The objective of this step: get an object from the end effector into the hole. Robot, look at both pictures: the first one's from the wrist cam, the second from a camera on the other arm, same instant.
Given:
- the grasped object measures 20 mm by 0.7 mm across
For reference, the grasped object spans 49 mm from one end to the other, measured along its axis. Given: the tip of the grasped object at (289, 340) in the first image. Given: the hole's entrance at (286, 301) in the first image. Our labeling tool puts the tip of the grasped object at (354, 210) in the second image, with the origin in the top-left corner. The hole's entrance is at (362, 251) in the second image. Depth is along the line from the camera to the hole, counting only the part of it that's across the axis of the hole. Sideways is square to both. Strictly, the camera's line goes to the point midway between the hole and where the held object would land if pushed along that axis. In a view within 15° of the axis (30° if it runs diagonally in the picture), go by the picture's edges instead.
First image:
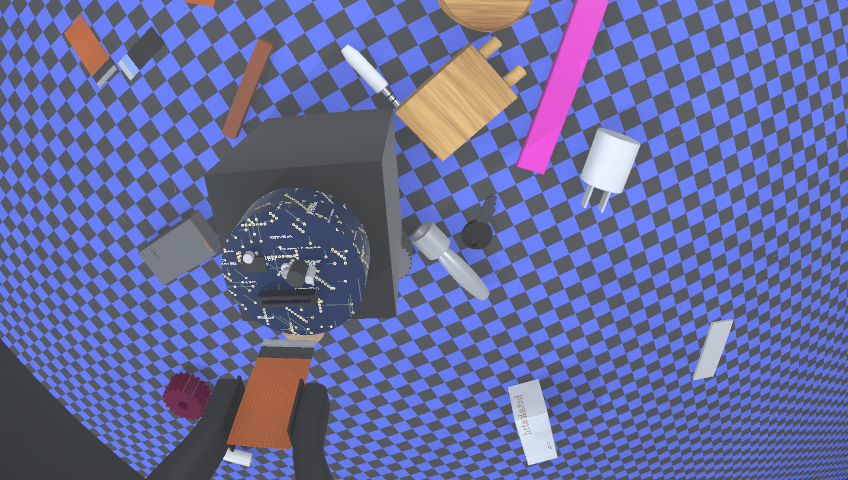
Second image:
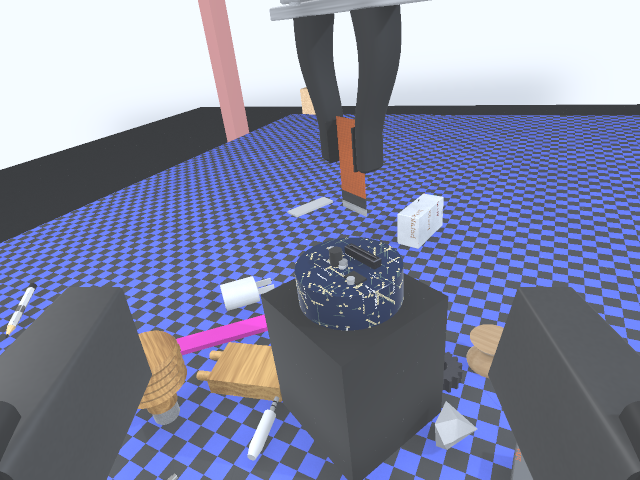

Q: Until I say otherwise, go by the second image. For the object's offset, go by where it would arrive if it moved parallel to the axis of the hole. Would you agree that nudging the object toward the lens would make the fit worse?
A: No

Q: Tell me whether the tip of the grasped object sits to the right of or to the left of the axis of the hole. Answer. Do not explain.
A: left

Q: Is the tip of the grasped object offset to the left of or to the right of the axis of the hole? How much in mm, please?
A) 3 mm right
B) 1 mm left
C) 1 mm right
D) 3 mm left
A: D
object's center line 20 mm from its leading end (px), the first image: (277, 378)
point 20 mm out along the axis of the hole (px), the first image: (274, 332)
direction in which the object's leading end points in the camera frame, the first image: [-0.02, -0.47, 0.88]
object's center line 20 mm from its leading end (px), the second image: (352, 176)
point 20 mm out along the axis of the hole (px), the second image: (360, 219)
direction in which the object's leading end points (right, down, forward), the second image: [0.10, 0.87, 0.48]
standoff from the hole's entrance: 23 mm
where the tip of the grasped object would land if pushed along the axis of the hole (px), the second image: (356, 246)
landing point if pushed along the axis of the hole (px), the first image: (301, 304)
